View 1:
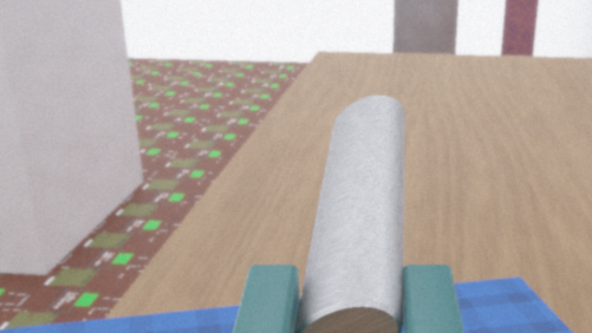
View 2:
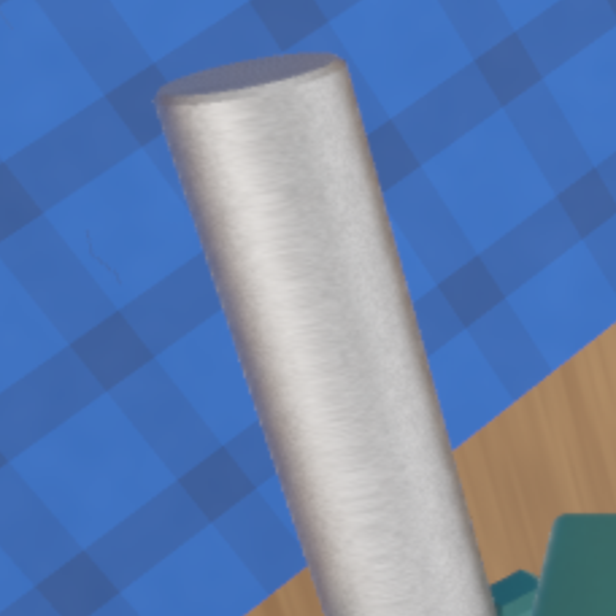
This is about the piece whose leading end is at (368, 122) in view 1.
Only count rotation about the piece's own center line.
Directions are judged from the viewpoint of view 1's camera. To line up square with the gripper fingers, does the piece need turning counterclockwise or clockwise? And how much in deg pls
30 degrees clockwise
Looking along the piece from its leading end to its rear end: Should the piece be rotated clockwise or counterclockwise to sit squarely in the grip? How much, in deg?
30 degrees counterclockwise
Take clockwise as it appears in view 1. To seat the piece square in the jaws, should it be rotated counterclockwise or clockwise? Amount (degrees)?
30 degrees clockwise
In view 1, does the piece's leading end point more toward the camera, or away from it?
away
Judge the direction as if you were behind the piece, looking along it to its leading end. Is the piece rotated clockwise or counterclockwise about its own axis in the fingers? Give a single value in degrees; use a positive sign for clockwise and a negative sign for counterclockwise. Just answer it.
-30
